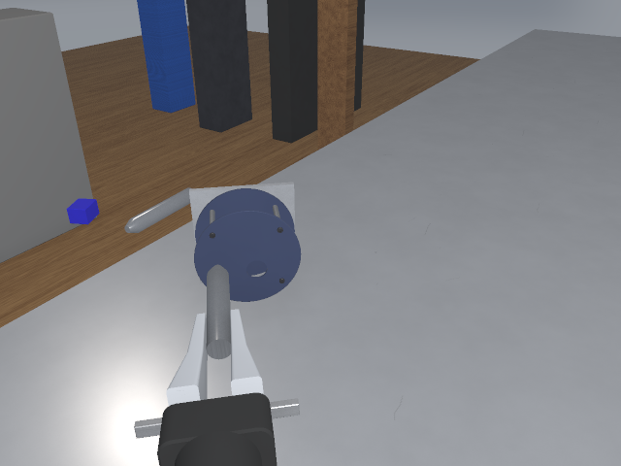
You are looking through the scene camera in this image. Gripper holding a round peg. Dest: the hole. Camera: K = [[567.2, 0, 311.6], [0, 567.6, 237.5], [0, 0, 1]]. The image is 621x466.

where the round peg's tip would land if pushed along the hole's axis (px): (217, 264)
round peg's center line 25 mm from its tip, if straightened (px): (218, 285)
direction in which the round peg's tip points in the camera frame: [-0.16, -0.49, 0.86]
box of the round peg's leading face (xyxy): [212, 264, 222, 273]
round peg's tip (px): (217, 269)
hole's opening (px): (256, 269)
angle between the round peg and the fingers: 8.0°

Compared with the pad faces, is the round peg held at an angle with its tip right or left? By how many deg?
0.0°

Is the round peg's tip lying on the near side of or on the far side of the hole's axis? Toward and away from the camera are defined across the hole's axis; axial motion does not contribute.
near side
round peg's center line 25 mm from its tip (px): (218, 285)
